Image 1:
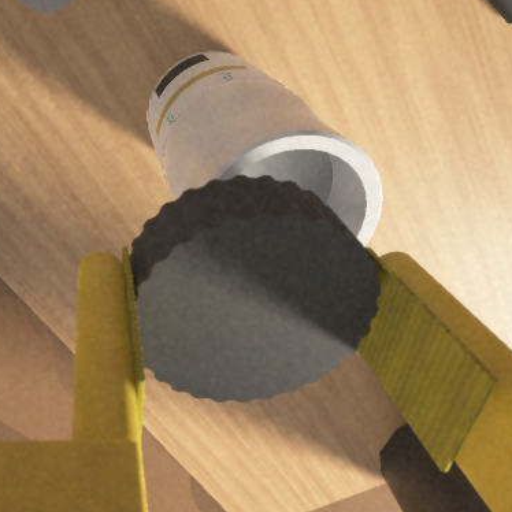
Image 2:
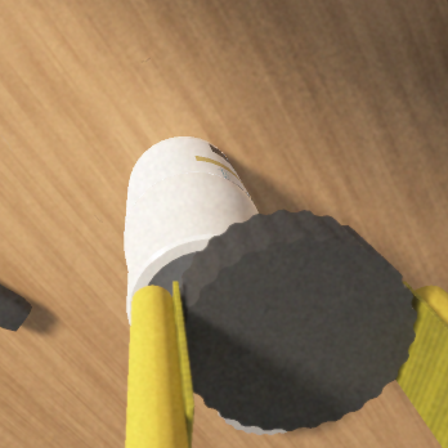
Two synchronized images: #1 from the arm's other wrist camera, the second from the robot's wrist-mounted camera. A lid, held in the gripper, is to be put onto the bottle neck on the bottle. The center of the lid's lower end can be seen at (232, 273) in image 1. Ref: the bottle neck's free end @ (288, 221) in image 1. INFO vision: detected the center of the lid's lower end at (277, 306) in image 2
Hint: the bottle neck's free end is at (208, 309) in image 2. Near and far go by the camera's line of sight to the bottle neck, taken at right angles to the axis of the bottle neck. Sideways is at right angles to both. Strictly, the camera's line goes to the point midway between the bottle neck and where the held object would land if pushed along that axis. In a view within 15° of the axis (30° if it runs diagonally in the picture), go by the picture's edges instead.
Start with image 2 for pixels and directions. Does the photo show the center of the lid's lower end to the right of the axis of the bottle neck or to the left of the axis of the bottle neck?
right
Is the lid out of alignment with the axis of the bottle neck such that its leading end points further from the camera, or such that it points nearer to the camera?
further
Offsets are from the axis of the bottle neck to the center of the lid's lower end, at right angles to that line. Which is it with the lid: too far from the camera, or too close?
Too close to the camera, 2.1 mm.
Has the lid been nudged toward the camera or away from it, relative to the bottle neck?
Toward it
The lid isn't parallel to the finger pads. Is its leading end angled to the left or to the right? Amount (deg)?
0°
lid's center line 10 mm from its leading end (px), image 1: (245, 303)
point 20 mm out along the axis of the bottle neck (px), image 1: (325, 270)
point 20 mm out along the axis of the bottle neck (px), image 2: (219, 361)
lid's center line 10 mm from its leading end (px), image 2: (289, 331)
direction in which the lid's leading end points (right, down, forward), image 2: [0.01, -0.44, 0.90]
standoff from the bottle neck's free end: 0.98 cm
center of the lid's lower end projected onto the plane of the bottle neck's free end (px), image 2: (266, 283)
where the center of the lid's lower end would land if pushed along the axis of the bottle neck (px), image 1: (221, 249)
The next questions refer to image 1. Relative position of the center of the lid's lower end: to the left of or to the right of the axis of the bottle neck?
left
